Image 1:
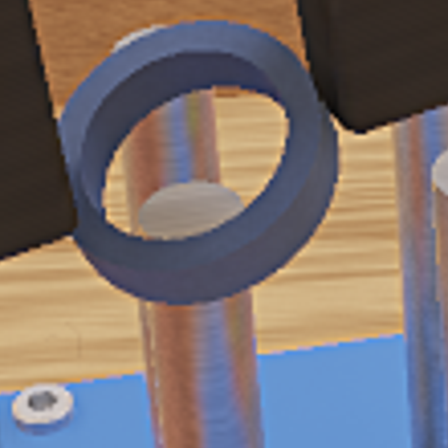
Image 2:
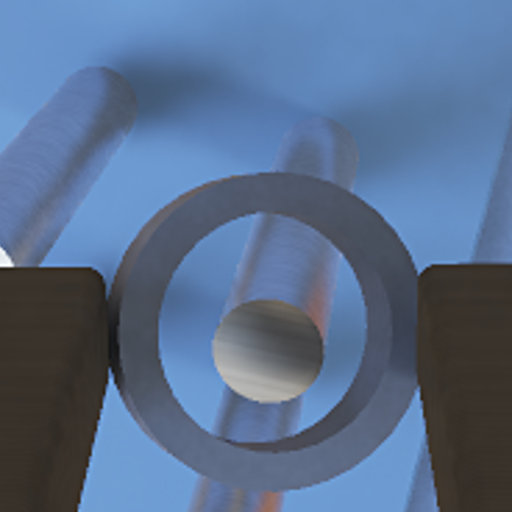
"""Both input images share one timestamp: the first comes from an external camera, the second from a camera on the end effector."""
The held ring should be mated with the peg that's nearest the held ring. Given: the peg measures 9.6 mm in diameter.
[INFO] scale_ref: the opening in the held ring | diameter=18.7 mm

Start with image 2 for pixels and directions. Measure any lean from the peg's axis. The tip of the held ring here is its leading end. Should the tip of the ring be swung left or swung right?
It should be swung right.

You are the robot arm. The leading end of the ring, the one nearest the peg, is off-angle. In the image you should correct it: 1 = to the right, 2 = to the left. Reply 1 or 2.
1

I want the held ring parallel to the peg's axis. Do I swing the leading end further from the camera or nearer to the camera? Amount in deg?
nearer, 22.6°

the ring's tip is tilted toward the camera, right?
no

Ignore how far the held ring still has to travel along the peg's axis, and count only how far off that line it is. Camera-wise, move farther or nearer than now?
Farther

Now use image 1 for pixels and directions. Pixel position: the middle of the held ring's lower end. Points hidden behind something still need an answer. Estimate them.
[205, 179]

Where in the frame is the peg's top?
[191, 212]

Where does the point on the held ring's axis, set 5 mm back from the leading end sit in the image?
[188, 151]

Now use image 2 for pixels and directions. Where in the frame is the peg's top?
[268, 351]

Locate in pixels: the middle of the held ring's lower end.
[256, 327]

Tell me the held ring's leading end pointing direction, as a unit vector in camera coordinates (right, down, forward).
[-0.27, -0.05, 0.96]

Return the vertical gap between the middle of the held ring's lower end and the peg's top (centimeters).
0.7 cm

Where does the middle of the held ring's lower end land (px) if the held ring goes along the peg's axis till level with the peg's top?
[264, 299]

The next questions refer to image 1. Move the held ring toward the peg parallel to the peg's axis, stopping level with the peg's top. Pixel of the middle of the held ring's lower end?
[211, 240]

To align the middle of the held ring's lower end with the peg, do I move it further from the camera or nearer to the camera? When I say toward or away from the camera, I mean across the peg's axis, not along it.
further
